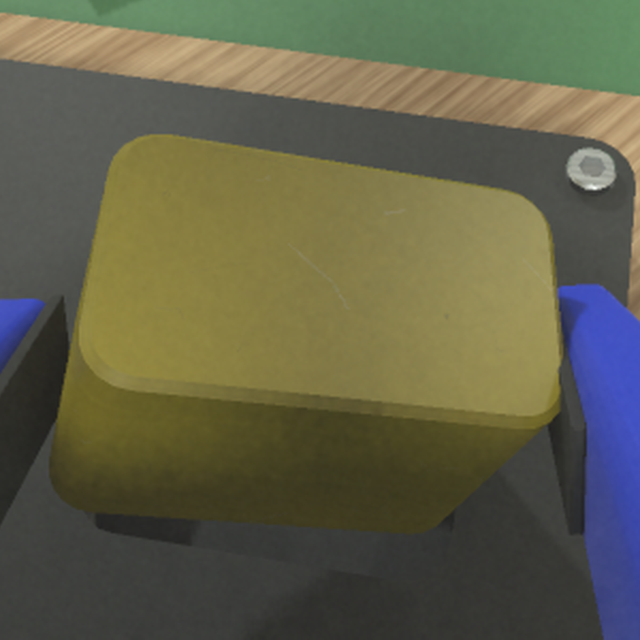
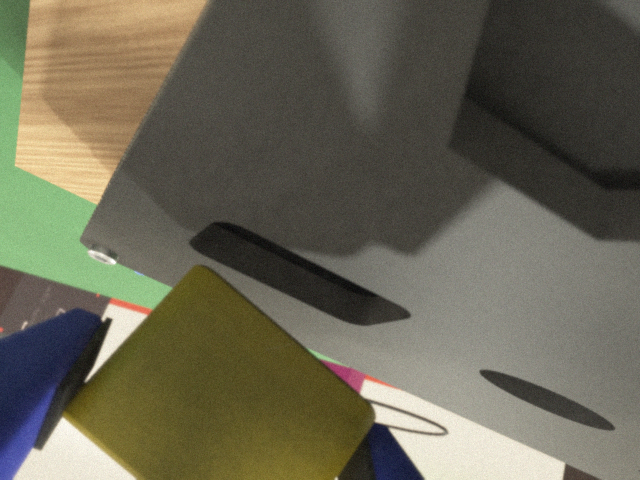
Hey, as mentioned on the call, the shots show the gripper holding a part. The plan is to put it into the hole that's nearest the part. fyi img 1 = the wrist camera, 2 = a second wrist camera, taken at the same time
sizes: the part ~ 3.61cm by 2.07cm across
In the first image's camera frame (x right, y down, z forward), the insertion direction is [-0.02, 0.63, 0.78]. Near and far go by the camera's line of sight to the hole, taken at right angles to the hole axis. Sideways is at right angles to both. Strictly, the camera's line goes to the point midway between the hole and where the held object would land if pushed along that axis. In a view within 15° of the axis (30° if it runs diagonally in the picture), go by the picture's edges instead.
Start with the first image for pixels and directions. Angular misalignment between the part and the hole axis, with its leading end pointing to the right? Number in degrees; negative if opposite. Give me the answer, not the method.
-18
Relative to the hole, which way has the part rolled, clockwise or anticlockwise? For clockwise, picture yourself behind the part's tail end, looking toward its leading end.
Anticlockwise
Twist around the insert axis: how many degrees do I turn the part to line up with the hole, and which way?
11°, clockwise
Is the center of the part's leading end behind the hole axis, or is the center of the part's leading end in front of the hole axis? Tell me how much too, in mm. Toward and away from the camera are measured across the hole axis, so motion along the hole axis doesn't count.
In front, 1 mm
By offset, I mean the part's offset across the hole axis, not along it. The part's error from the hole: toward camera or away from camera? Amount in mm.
Toward camera, 1 mm.
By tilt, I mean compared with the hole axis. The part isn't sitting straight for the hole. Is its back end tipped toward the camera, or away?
Toward
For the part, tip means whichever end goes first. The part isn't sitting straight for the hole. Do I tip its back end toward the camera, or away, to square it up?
Away
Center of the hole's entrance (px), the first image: (281, 446)
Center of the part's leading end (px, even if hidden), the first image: (263, 411)
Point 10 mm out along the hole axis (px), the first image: (270, 407)
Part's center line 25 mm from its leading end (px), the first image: (333, 291)
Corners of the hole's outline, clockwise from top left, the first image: (140, 322), (476, 373), (443, 588), (66, 525)
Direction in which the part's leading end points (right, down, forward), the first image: [-0.35, 0.59, 0.73]
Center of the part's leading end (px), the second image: (277, 345)
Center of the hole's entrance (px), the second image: (298, 279)
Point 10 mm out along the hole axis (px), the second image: (278, 334)
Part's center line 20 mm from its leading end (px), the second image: (195, 449)
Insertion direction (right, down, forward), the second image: [0.31, -0.88, 0.37]
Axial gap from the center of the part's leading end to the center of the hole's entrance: 12 mm
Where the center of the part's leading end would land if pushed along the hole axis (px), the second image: (301, 278)
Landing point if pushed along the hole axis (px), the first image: (277, 457)
